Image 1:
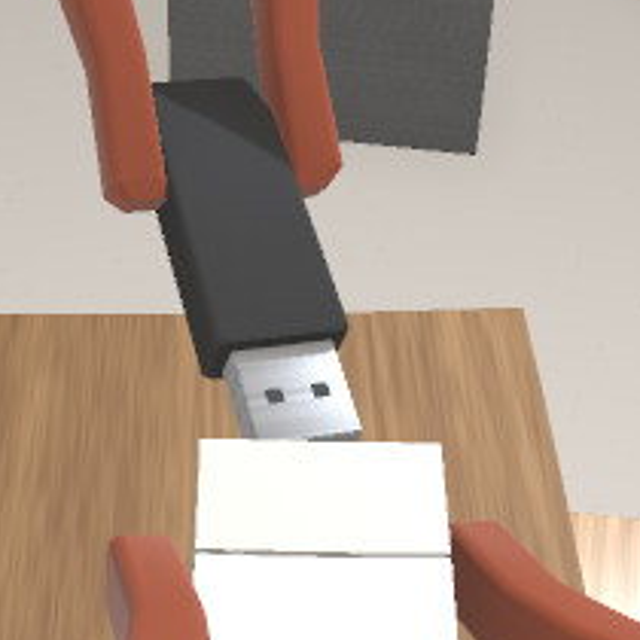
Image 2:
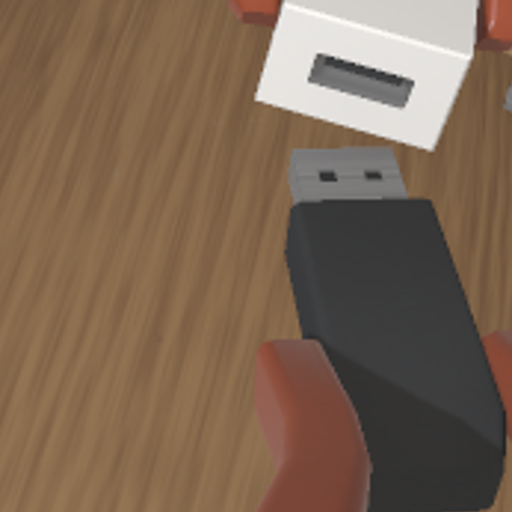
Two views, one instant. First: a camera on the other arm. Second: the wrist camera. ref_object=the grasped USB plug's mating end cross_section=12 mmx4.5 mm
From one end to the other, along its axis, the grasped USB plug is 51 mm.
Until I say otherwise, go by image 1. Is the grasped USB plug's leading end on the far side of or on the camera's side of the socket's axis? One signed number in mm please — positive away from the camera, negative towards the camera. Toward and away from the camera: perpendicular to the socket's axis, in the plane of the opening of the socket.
5.3
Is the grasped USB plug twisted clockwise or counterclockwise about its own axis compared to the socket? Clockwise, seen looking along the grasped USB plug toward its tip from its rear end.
Counterclockwise
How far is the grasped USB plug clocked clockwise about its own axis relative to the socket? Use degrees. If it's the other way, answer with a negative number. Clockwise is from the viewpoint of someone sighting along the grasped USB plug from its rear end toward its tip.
-8
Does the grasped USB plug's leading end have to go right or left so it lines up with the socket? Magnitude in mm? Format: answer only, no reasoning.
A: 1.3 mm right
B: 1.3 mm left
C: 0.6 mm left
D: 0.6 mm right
D
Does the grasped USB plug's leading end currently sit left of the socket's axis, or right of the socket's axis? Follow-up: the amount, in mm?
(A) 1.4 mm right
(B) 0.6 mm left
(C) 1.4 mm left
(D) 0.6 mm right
B
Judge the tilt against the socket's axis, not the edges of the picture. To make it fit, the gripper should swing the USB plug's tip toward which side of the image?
Left
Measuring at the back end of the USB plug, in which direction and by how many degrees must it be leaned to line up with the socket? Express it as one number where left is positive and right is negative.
-14°
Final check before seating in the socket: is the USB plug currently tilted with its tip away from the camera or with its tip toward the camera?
It is tilted with its tip 12° away from the camera.
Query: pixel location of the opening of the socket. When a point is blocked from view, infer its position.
(313, 486)
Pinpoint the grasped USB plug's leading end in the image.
(306, 449)
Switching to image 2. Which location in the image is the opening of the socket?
(361, 81)
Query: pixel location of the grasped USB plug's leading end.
(339, 162)
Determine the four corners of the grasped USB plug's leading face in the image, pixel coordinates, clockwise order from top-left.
(291, 147), (391, 145), (386, 177), (287, 179)
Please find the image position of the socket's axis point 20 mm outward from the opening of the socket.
(338, 196)
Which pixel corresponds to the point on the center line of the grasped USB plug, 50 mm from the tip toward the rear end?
(429, 486)
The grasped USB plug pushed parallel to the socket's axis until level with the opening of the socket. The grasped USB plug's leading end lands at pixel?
(349, 113)
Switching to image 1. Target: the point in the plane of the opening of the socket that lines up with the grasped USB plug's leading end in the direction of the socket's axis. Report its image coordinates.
(307, 517)
